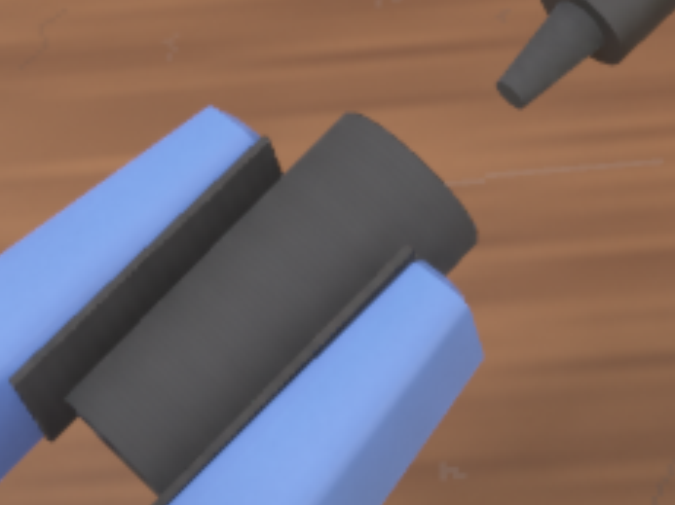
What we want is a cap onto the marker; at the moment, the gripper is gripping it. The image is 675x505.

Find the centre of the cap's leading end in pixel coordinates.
(412, 175)
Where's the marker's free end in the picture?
(509, 95)
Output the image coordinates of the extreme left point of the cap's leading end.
(346, 111)
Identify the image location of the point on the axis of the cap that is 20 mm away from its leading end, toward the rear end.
(250, 344)
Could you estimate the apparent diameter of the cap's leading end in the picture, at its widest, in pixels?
185
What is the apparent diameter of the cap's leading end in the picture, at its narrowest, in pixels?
37
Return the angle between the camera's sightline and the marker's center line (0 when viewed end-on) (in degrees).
70
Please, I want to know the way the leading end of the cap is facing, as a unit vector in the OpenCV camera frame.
[0.68, -0.67, 0.31]
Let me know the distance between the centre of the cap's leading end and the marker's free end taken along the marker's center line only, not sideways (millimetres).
13.0
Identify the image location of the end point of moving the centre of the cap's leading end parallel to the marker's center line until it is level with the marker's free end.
(511, 76)
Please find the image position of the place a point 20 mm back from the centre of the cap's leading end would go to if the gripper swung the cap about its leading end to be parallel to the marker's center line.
(249, 339)
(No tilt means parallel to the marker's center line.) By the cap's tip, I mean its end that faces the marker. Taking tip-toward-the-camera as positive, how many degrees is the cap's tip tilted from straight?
5 degrees
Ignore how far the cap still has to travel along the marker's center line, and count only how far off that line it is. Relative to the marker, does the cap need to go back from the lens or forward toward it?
Back from the lens, 3.8 mm.
